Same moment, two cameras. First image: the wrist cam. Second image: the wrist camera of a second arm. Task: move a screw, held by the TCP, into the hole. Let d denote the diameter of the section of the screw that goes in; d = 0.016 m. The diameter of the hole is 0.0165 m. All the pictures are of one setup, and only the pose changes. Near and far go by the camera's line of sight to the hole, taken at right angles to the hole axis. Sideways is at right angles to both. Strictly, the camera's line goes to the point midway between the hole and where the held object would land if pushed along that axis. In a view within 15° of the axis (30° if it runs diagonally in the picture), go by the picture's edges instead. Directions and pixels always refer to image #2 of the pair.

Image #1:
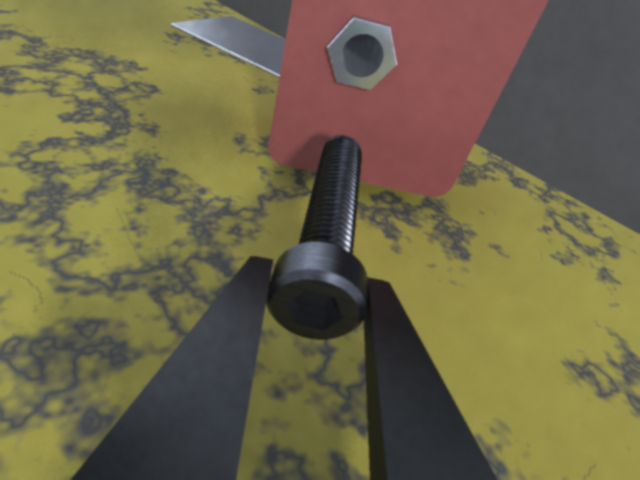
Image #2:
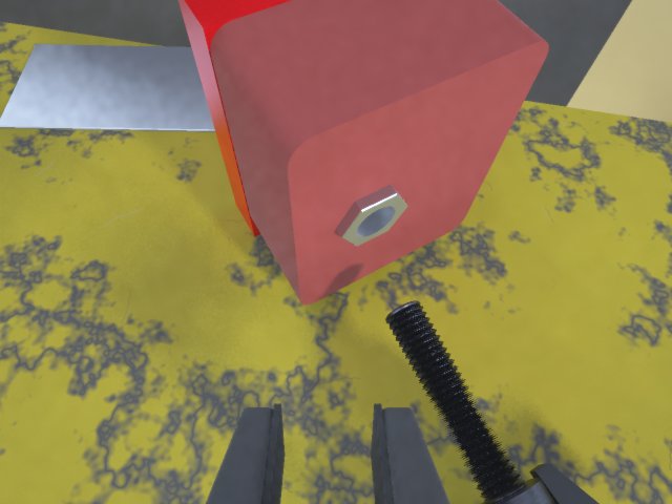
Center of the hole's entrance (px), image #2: (376, 222)
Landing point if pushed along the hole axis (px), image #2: (367, 260)

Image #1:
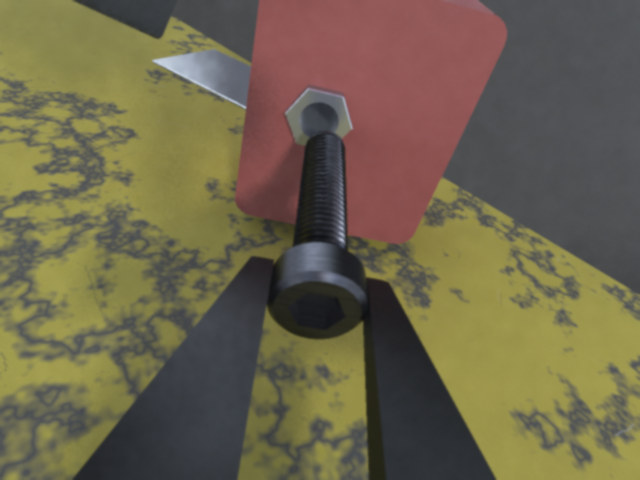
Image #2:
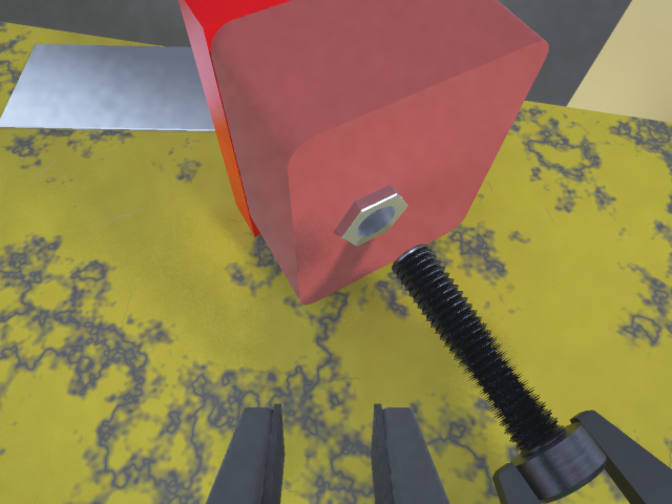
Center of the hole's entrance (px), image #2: (376, 222)
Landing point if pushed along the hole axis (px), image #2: (383, 222)
